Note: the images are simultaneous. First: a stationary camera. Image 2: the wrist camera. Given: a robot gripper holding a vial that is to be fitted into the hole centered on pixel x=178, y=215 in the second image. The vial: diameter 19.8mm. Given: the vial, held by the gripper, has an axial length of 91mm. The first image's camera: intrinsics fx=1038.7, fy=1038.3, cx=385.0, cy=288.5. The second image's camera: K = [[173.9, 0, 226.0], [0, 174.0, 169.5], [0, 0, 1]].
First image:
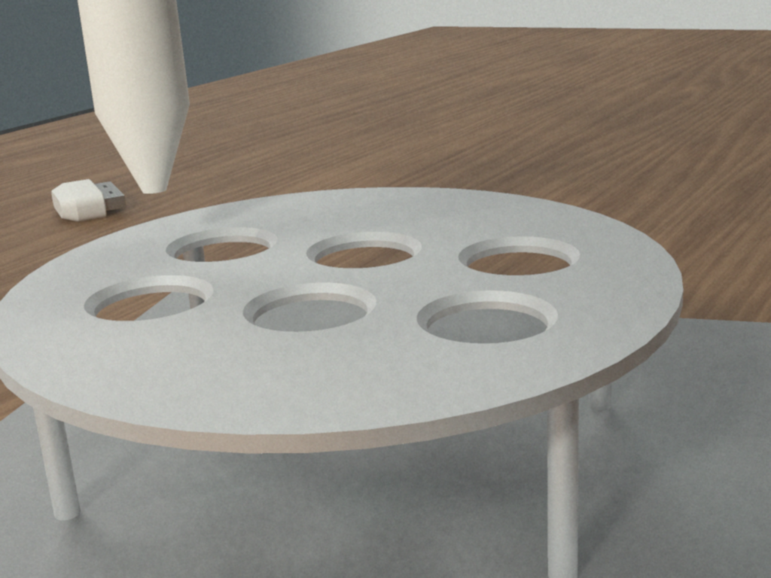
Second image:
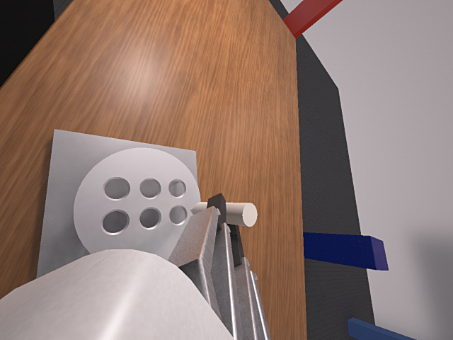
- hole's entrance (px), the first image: x=221, y=243
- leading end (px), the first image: x=154, y=191
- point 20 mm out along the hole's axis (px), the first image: x=211, y=155
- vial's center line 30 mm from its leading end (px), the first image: x=134, y=49
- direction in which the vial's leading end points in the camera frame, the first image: [0.08, 0.96, 0.25]
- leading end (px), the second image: x=192, y=210
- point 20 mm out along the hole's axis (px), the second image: x=185, y=214
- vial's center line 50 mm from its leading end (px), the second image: x=218, y=212
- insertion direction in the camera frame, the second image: [-0.64, 0.21, 0.74]
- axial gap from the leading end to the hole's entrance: 12.9 mm
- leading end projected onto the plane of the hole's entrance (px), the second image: x=187, y=210
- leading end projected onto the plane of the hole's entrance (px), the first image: x=162, y=247
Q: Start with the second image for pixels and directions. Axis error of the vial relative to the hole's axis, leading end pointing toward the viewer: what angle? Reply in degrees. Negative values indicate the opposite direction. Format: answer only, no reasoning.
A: 3
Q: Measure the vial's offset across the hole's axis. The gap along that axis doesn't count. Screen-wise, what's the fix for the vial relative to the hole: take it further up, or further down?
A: Take it further down on the screen.
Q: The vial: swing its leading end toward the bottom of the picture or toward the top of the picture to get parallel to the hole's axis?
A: down
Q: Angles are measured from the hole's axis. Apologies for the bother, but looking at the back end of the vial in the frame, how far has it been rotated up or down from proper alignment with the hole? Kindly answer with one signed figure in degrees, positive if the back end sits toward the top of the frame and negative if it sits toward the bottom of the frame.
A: -5°
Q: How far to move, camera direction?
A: 12.3 mm toward the camera.
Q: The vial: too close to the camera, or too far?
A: Too far
